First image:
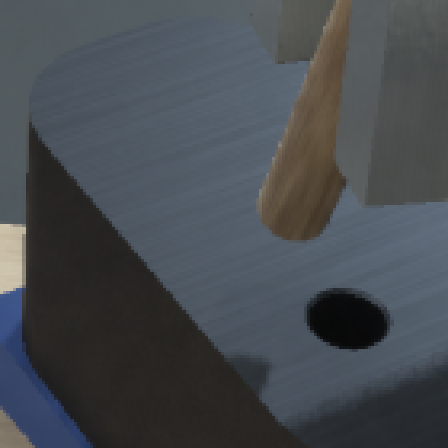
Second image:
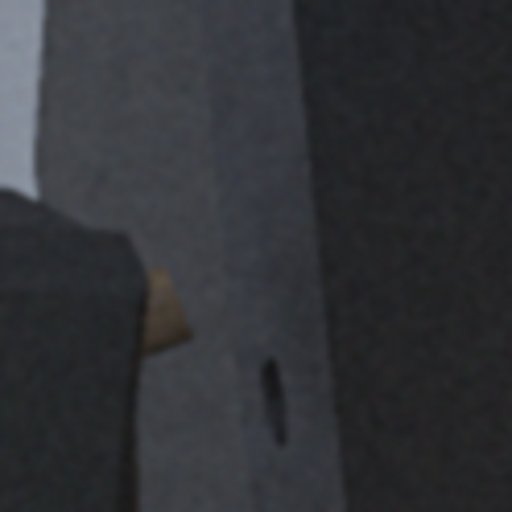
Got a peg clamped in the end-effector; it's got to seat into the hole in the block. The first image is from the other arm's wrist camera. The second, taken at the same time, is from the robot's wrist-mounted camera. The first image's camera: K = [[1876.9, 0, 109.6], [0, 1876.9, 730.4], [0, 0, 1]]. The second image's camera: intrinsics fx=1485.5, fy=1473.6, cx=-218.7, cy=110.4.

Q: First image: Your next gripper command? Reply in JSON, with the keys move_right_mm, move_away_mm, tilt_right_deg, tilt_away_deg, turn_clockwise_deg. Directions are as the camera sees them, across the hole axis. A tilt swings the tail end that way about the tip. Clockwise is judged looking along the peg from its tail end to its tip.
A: {"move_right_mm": 7.4, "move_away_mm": -5.9, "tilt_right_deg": -8, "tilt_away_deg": 15, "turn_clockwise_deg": 0}

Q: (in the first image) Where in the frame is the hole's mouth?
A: (348, 318)

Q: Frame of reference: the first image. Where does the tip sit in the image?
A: (293, 209)

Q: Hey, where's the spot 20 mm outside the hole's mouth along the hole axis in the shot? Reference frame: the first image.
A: (384, 155)

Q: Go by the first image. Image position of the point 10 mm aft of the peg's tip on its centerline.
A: (319, 149)

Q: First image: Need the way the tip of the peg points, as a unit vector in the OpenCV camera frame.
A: [-0.15, 0.29, 0.94]

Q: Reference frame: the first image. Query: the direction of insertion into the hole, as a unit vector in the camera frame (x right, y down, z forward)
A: [-0.06, 0.56, 0.83]

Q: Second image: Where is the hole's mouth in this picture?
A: (273, 401)

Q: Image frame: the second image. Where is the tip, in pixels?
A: (177, 302)

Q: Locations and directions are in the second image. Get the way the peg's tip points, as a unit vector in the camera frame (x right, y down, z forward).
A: [0.92, -0.38, -0.12]

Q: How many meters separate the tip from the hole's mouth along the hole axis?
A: 0.007 m

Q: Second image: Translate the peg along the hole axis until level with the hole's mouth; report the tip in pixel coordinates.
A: (258, 296)

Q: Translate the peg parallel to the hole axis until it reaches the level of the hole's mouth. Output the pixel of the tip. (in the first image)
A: (283, 265)
